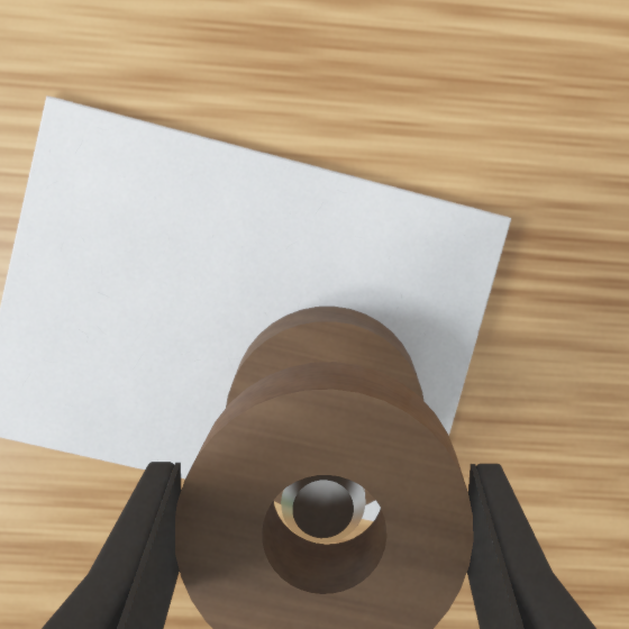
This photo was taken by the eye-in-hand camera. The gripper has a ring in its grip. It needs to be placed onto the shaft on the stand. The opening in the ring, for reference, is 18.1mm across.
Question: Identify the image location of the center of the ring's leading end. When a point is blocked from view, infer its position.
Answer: (328, 491)
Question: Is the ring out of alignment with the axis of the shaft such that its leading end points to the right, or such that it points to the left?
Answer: Right
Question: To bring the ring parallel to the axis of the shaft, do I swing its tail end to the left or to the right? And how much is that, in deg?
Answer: 2 deg right
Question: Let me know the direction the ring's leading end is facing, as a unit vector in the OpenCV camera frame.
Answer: [-0.03, -0.10, 0.99]
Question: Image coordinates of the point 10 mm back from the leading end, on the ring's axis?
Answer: (325, 520)
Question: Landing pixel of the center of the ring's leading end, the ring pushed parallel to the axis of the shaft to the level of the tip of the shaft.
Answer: (328, 485)
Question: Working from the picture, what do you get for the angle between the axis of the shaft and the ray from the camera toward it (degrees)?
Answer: 27
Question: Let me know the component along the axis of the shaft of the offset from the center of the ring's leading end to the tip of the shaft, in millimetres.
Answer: 1.9
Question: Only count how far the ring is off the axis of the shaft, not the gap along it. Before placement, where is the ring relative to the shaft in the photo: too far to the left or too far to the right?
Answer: It's too far to the right.
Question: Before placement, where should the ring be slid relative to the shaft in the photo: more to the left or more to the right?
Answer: It should be slid more to the left.
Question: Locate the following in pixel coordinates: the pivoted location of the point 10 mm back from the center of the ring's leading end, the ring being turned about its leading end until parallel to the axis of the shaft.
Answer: (327, 522)
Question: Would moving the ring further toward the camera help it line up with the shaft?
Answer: No
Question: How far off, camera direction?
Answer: 4.1 mm too close to the camera.
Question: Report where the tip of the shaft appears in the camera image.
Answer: (323, 509)
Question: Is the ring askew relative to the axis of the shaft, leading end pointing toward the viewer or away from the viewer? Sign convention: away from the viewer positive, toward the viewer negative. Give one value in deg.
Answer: 1
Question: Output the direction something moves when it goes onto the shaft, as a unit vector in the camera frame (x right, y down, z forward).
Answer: [-0.06, -0.12, 0.99]
